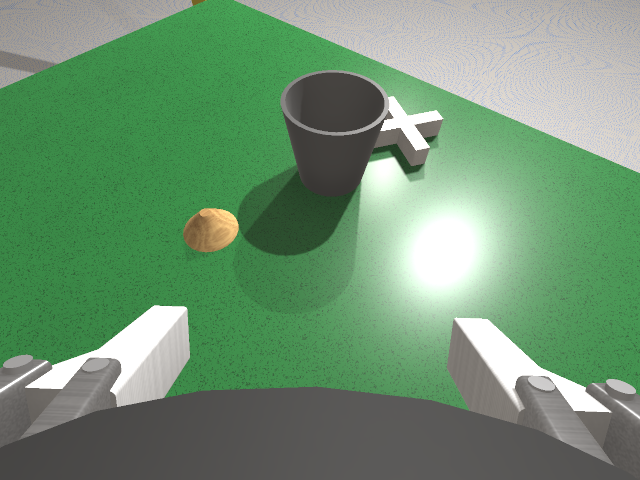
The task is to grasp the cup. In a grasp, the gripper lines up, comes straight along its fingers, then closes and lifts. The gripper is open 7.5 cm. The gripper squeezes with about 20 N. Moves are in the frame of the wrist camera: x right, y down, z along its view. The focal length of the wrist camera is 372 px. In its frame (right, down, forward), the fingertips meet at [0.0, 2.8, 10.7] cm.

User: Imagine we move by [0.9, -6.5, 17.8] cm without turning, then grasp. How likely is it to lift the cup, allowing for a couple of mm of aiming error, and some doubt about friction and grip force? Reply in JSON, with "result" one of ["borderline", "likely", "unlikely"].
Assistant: {"result": "unlikely"}

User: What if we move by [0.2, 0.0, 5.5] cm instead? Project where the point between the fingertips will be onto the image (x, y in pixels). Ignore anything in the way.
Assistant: [323, 305]

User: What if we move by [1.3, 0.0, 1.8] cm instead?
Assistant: [359, 324]

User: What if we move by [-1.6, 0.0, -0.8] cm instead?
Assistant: [259, 347]

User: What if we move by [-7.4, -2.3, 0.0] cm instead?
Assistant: [59, 256]
